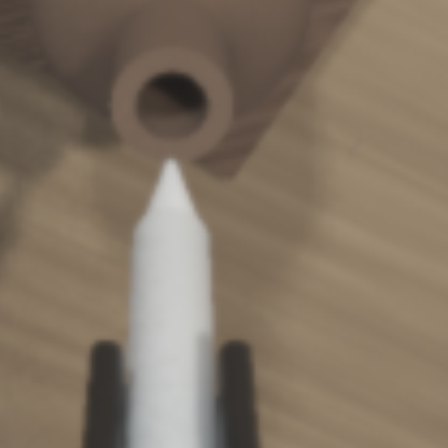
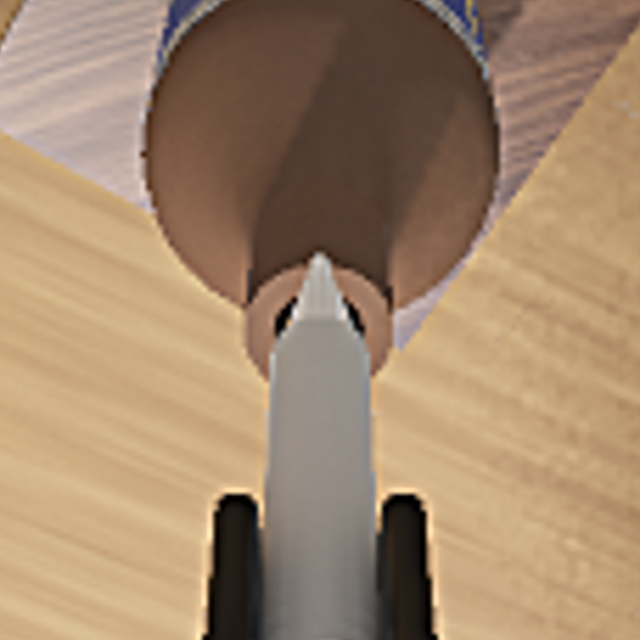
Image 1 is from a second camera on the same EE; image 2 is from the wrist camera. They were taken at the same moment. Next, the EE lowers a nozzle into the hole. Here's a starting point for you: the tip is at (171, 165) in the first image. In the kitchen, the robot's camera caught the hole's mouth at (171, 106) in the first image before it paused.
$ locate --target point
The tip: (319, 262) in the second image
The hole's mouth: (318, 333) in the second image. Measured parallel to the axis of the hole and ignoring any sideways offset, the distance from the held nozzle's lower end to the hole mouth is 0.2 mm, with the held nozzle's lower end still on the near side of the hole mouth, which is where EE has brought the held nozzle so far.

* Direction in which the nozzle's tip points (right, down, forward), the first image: [0.00, -0.54, 0.84]
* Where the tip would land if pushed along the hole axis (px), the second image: (319, 261)
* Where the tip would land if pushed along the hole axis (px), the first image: (170, 165)
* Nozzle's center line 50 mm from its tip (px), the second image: (319, 527)
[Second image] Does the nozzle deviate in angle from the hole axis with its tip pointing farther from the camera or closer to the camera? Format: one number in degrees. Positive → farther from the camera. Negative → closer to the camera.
1
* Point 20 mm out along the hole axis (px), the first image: (173, 170)
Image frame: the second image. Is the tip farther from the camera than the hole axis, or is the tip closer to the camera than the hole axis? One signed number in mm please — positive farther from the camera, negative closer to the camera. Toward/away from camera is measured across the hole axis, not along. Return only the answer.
-8.4
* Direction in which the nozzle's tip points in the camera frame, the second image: [0.00, -0.54, 0.84]
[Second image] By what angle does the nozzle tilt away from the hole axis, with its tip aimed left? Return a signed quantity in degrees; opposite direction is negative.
0
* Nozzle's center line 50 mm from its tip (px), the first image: (171, 371)
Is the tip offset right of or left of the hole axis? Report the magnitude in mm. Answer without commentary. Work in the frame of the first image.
Left, 0.2 mm
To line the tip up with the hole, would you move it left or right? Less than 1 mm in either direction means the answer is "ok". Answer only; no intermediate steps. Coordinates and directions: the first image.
ok
